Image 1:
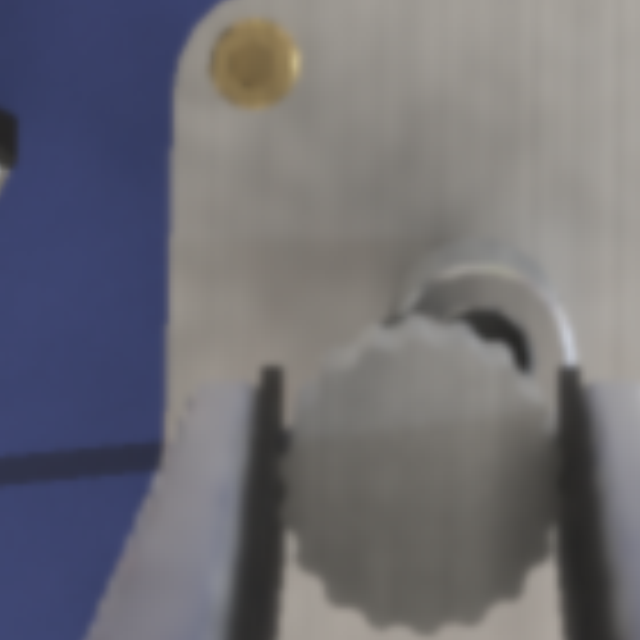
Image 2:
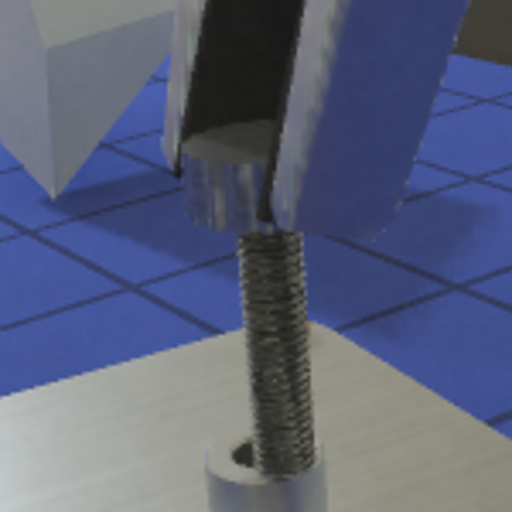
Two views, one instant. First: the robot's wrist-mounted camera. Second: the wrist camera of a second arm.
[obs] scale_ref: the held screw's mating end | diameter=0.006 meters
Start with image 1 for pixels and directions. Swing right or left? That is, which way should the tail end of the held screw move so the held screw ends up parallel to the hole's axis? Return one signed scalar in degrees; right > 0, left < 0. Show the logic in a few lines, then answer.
Tip at (411, 359)
30 mm back along its center line: (421, 478)
If it were straight, that would be at (409, 469)
The difference has a component of 12.0 px right
At about 19.87 px/mm, that's 12.0 / 19.87 = 0.6 mm
Its tail end leans asin(0.6 / 30) = 1° that way, so its tip points left
Answer: -1

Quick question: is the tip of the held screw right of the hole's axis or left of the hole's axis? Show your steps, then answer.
Tip at (411, 359), hole at (480, 360)
Gap along the axis ≈ 0.2 mm
Pushed straight in, it lands at (411, 358)
Its miss has a component of 69.0 px left
Scale that way ≈ 15.97 px/mm
Offset = 69.0 / 15.97 = 4.3 mm
Answer: Left
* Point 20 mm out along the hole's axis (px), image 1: (489, 428)
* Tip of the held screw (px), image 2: (285, 466)
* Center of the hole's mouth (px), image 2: (263, 450)
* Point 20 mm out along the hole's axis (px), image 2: (248, 258)
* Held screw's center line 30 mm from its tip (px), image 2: (264, 159)
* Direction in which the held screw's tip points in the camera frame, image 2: [0.08, 0.91, 0.40]
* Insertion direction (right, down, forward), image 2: [0.09, 0.90, 0.43]
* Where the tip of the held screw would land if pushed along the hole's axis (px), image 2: (285, 468)
